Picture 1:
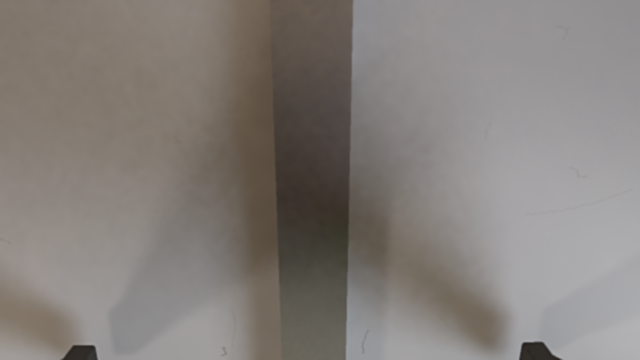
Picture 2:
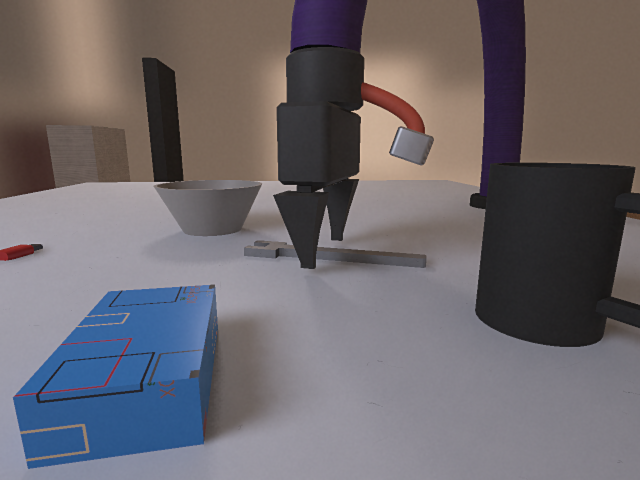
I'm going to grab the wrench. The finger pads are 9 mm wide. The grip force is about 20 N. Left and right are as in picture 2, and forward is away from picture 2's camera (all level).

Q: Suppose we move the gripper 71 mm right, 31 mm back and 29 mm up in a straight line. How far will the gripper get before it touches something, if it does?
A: All the way
